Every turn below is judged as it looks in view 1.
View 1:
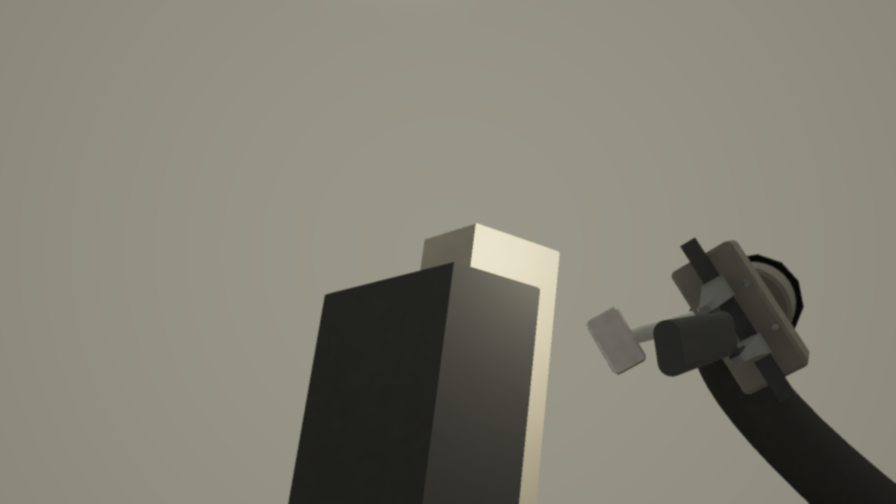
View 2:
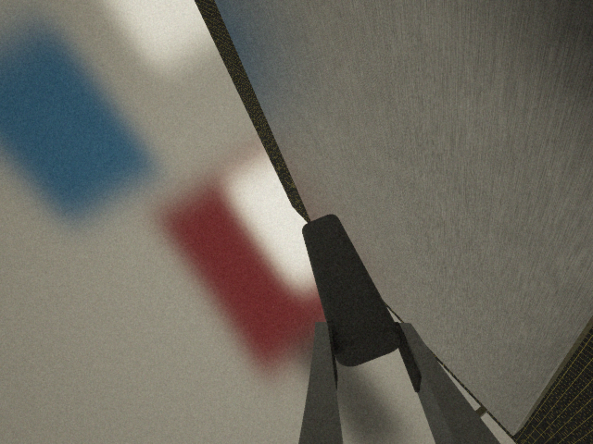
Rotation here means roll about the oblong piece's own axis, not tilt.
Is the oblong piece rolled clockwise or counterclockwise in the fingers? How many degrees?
clockwise, 22°
